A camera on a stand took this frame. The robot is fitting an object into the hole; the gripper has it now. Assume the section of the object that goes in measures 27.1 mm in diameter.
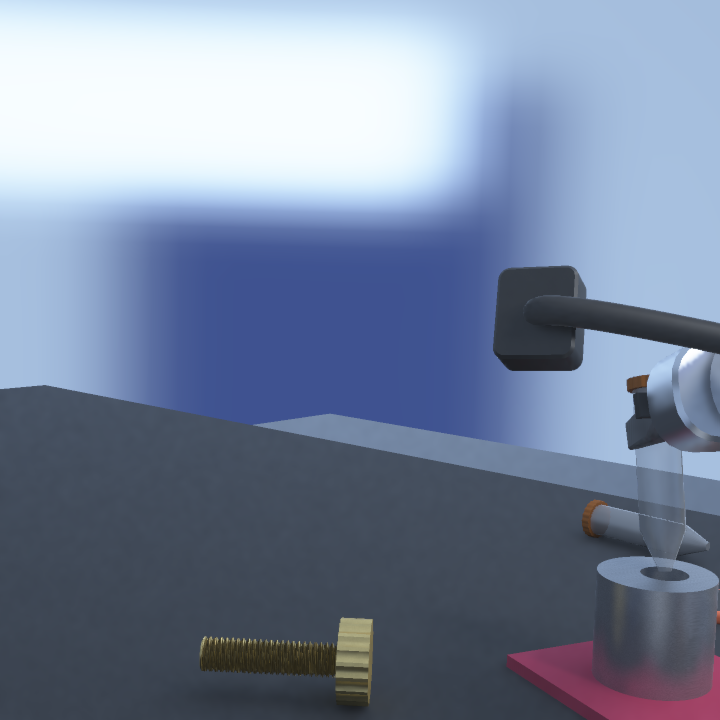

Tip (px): (665, 571)
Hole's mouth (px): (664, 573)
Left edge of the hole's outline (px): (640, 571)
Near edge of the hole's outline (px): (664, 580)
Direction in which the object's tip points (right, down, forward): [0.00, 0.98, -0.20]
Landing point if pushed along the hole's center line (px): (664, 573)
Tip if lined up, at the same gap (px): (664, 571)
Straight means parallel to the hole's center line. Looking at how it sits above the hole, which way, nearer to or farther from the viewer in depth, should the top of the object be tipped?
Toward the viewer
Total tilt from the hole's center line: 18°
